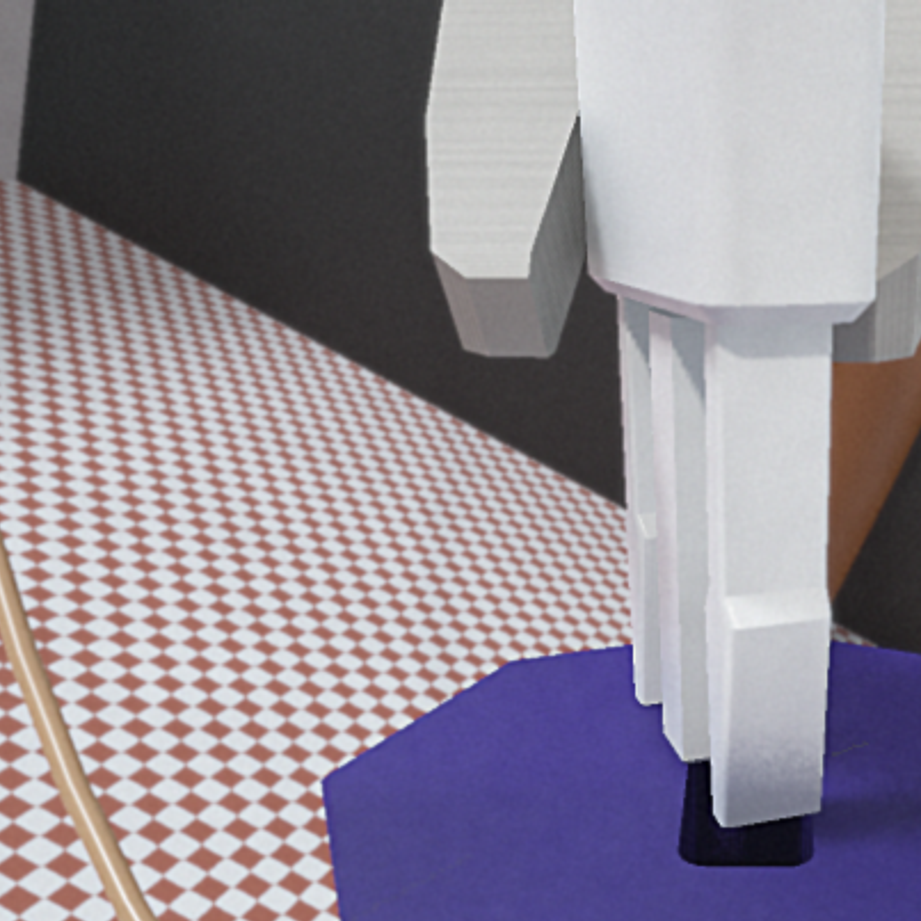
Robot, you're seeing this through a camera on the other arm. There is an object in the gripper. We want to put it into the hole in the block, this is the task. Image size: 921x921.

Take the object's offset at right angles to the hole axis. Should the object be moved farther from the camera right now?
No
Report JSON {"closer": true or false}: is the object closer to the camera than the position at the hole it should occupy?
{"closer": false}
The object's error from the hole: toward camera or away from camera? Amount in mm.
Away from camera, 1.6 mm.
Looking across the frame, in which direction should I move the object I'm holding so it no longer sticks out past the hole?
To the right.
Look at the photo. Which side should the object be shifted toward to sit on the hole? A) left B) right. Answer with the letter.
B
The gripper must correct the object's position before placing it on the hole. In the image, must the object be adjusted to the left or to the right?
To the right
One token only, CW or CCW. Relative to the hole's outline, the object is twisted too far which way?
CCW
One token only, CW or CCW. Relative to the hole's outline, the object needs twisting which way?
CW
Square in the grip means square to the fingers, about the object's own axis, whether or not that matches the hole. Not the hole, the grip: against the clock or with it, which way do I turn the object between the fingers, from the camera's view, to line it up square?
with
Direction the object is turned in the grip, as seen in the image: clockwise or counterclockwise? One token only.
counterclockwise
